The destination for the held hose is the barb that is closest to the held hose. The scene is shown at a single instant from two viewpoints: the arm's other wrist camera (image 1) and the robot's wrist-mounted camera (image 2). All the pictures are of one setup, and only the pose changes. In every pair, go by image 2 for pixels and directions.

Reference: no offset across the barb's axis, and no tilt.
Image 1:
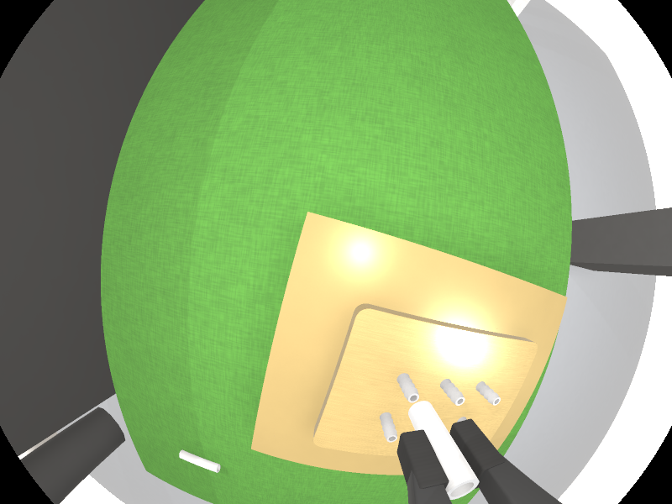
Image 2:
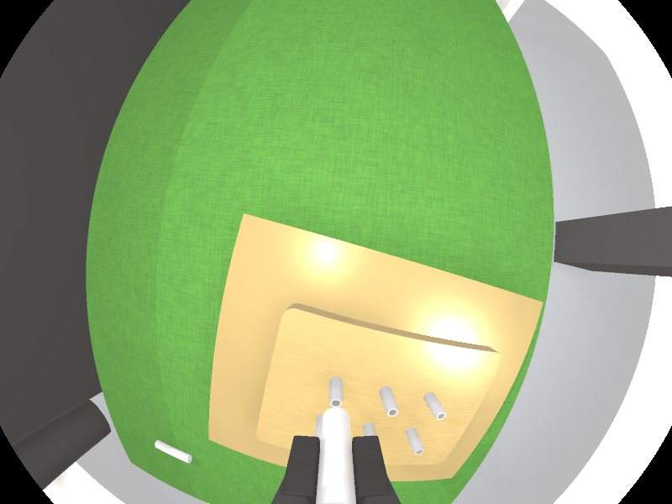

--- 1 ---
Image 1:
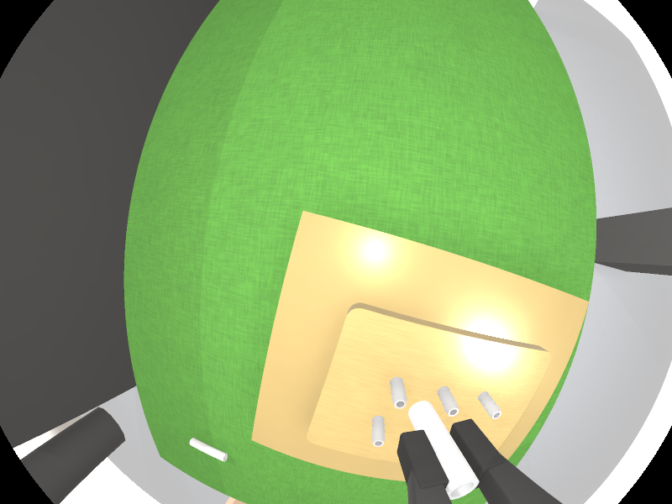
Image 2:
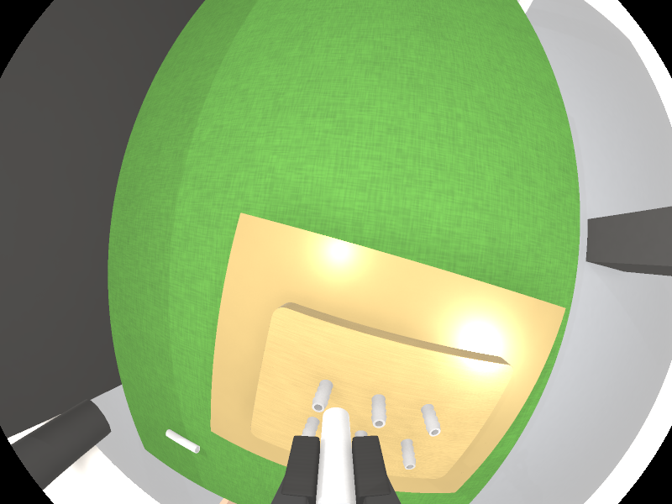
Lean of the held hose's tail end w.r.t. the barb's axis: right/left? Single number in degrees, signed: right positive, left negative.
+7.8

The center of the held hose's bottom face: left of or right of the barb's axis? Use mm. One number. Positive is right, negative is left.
+9.0

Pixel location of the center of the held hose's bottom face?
[336, 416]
